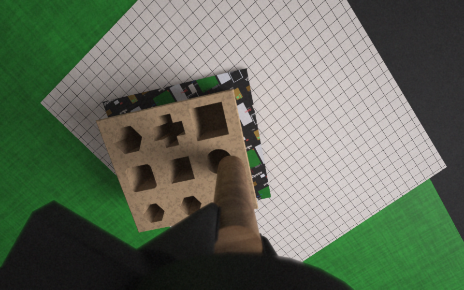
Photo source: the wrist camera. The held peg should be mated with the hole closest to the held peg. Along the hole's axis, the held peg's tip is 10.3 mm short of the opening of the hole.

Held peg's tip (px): (231,168)
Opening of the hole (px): (219,161)
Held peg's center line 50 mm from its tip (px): (232,192)
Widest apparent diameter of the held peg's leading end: 26 px
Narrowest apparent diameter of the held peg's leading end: 25 px
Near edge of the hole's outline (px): (219,149)
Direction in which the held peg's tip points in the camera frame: [-0.02, -0.27, 0.96]
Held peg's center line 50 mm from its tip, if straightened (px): (231,190)
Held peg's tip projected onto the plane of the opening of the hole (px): (231,164)
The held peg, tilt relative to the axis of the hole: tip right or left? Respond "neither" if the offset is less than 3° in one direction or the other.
neither
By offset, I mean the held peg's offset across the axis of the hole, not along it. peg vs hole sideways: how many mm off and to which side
13 mm, right
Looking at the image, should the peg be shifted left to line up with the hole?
Yes
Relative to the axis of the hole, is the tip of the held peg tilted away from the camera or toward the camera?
Toward
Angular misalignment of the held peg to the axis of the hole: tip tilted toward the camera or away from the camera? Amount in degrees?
Toward, 2°
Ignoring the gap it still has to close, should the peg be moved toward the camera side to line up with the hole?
Yes
